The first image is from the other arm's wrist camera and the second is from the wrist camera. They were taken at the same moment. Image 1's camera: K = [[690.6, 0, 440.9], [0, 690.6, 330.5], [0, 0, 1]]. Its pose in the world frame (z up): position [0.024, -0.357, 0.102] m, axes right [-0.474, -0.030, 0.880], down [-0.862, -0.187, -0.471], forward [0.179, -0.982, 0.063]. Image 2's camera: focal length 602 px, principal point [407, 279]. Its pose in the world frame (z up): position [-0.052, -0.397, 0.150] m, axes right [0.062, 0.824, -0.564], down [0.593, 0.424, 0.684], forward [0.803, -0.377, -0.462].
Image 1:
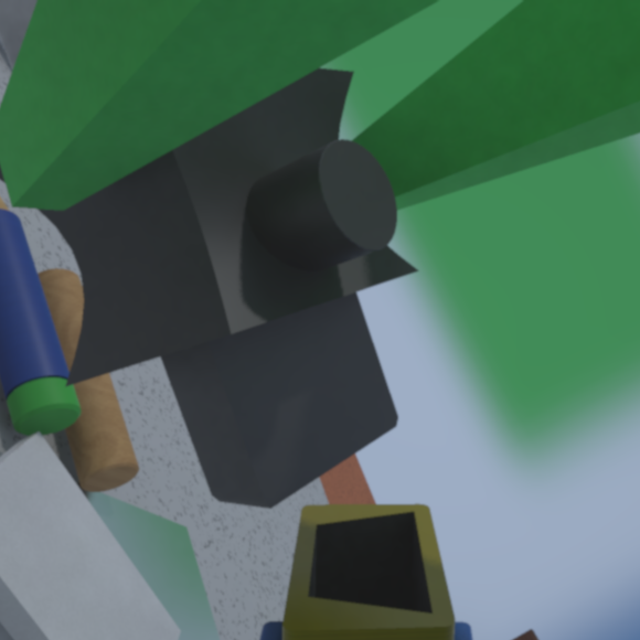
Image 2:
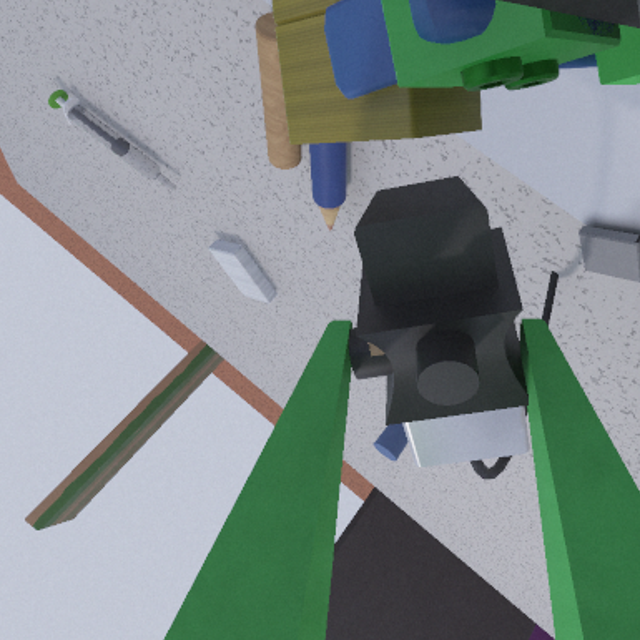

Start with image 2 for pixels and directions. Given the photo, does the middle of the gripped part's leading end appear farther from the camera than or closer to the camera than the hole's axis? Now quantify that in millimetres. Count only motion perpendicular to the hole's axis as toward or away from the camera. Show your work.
Image 2: tip at [417, 198], hole at [383, 137]
Image 1: tip at [303, 468], hole at [368, 556]
Let g be the gap along the axis, d the offset away from image 2's camera, and s the offset to the right in image 2
s ≈ 5.6 mm
In image 2 it looks 12.2 mm out along the axis: 1.0 g - 0.03 d = 12.2
In image 1 it looks -8.6 mm across the axis (right is positive): -0.77 d - 0.64 s = -8.6
Solving: g = 12.4 mm, d = 6.5 mm
Final answer: farther, 6.5 mm
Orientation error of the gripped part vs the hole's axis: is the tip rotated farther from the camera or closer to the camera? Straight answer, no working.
closer
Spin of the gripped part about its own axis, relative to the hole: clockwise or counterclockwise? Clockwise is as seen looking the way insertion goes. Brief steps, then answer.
Across its tip, its midline runs from [358, 209] to [478, 187]
Matched to the hole, that would run from [372, 189] to [468, 208]
So it's rolled about 38° clockwise
Final answer: clockwise
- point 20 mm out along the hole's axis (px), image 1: [372, 412]
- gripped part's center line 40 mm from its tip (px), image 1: [195, 164]
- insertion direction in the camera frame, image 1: [-0.05, 0.98, 0.20]
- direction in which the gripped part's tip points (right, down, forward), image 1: [0.31, 0.95, 0.10]
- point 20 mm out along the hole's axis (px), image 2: [392, 246]
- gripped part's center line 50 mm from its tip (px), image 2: [456, 377]
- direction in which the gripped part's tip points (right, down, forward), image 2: [-0.20, -0.80, -0.57]
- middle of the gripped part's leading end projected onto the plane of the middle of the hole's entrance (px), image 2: [413, 134]
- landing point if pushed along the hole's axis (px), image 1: [302, 556]
